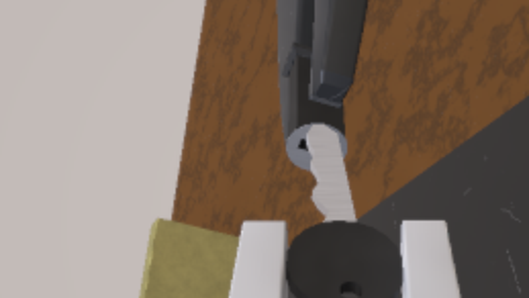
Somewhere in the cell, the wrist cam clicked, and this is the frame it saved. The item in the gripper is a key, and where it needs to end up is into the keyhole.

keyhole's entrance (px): x=316, y=147
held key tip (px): x=317, y=128
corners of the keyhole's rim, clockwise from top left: x=301, y=138, x=336, y=147, x=332, y=157, x=297, y=147
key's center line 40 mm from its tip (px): x=346, y=275
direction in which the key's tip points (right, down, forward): [-0.15, -0.72, 0.68]
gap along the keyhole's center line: 4 mm
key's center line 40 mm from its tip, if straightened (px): x=320, y=270
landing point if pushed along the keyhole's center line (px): x=317, y=117
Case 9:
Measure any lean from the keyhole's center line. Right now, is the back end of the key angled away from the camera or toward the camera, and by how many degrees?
Away from the camera, 3 degrees
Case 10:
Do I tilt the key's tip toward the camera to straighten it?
No.
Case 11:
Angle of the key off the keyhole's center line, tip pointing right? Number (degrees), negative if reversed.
-6
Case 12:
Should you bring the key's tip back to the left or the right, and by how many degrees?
The right, 6°
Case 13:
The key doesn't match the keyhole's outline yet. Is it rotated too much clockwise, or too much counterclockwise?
It's rotated too much counterclockwise.
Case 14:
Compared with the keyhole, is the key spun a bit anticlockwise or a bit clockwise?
anticlockwise
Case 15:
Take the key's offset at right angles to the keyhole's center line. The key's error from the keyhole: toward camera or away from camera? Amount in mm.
Toward camera, 8 mm.
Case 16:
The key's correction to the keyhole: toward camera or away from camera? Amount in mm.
Away from camera, 8 mm.
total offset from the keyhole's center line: 8 mm
